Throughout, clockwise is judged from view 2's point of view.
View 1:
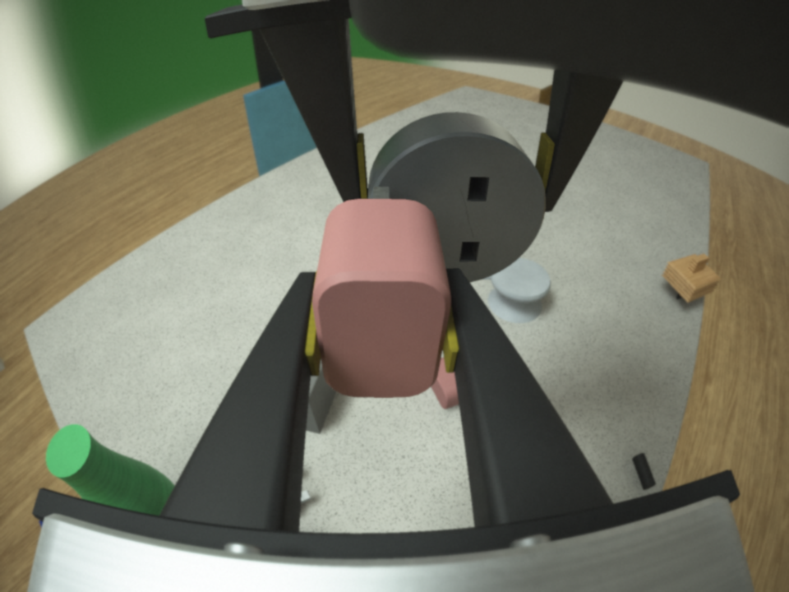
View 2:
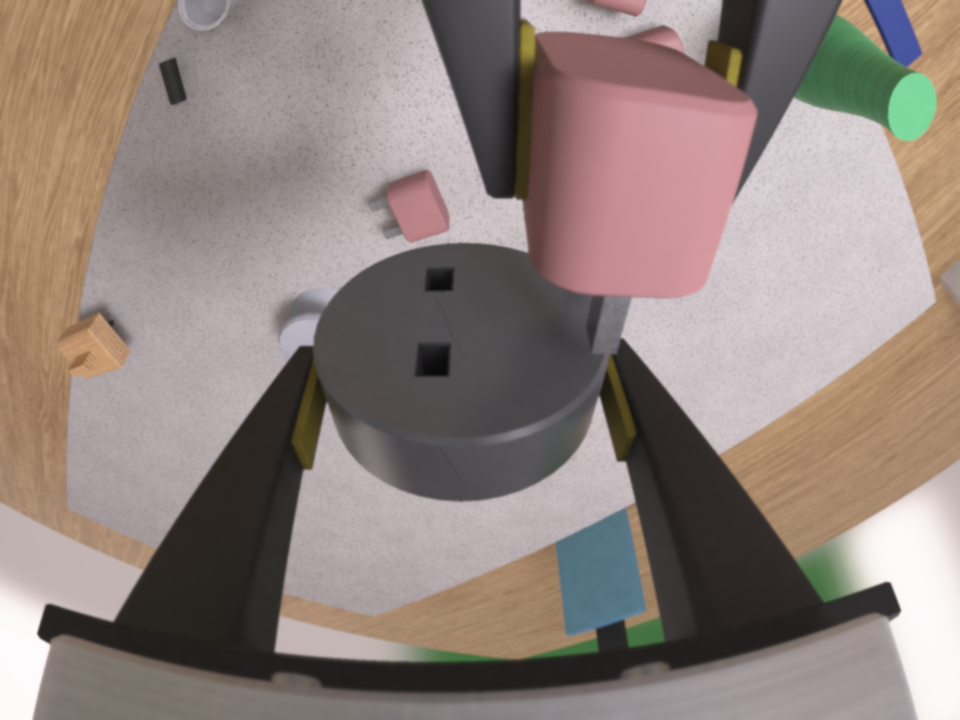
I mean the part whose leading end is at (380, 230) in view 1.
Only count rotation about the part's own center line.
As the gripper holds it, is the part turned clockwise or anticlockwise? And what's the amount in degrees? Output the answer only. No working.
clockwise, 2°
